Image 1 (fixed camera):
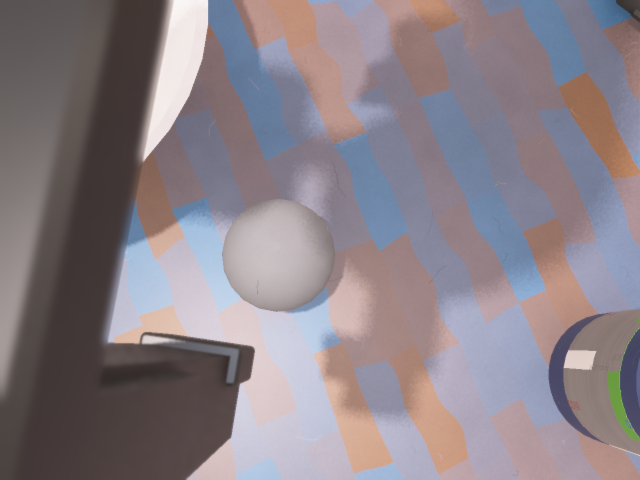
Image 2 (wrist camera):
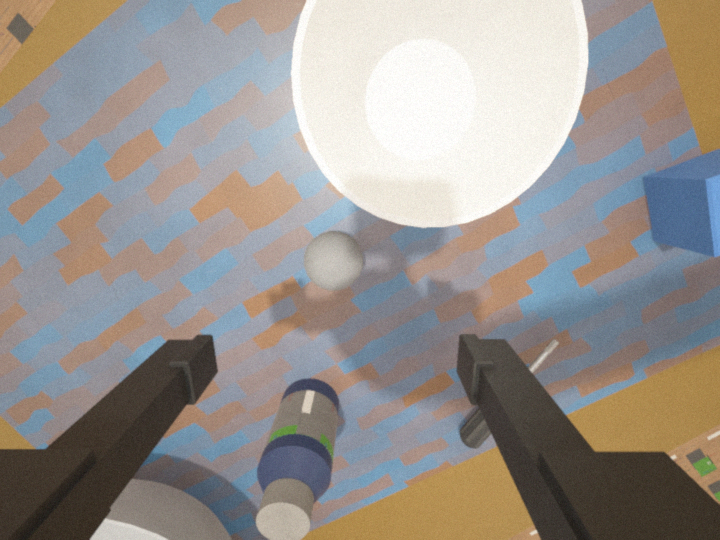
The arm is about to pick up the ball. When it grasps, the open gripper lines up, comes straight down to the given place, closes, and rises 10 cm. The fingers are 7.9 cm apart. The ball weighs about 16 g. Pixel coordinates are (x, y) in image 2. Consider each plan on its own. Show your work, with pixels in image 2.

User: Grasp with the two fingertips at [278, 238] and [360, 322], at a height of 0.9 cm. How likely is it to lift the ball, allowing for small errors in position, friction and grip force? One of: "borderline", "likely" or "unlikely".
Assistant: Way in: clear.
The fingers overlap it by 2.3 cm from their tips.
They only catch its edge, so the first finger pushes it aside.
Answer: unlikely

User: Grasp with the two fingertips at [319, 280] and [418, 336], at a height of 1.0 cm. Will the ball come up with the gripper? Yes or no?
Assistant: Way in: a finger hits the ball at [319, 281].
Answer: No

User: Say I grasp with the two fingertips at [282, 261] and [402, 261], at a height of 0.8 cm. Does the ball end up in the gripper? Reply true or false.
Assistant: Way in: clear.
The fingers overlap it by 2.9 cm from their tips.
Width at the pads: 3.6 cm
Once gripped, the pads press on it head-on.
Weight: about 16 g
Center of mass: [333, 260], 0.3 cm horizontally from the middle of where it's gripped
The pads can hold that.
Answer: true
